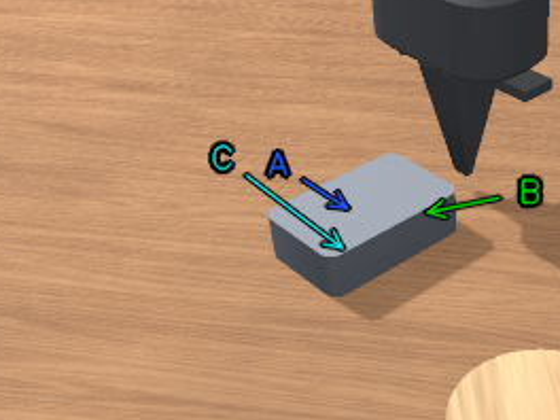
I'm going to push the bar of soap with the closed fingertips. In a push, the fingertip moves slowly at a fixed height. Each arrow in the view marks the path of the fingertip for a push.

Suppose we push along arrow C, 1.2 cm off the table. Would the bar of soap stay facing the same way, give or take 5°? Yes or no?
No

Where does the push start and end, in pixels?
From (246, 175) to (341, 247)
